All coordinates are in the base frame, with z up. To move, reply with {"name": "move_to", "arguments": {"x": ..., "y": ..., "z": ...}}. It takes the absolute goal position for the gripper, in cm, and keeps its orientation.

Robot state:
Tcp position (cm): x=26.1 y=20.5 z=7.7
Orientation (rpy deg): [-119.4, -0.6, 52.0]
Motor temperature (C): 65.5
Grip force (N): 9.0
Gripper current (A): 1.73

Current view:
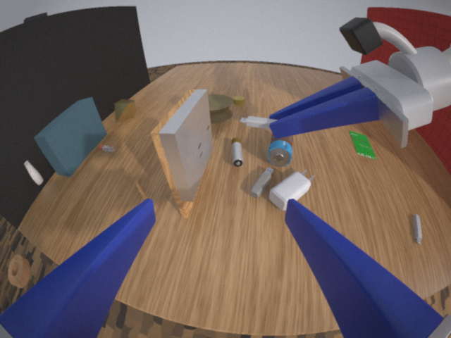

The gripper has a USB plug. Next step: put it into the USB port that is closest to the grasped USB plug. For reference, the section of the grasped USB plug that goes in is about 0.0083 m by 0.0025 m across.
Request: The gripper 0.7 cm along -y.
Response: {"name": "move_to", "arguments": {"x": 26.1, "y": 19.8, "z": 7.7}}
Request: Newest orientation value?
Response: [-119.4, -0.6, 52.0]
